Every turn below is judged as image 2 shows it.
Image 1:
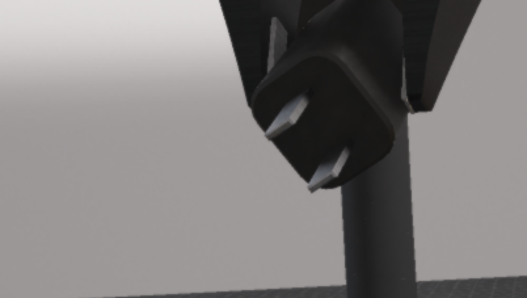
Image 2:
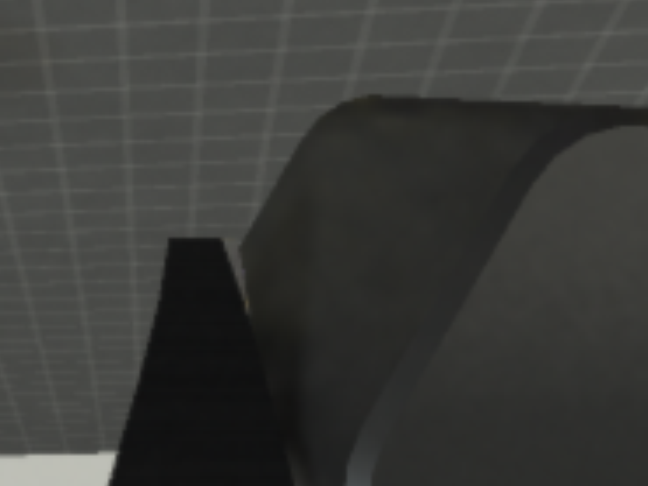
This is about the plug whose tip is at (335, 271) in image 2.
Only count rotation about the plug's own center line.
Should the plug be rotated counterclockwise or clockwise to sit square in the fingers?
counterclockwise
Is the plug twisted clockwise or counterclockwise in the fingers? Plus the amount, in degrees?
clockwise, 30°
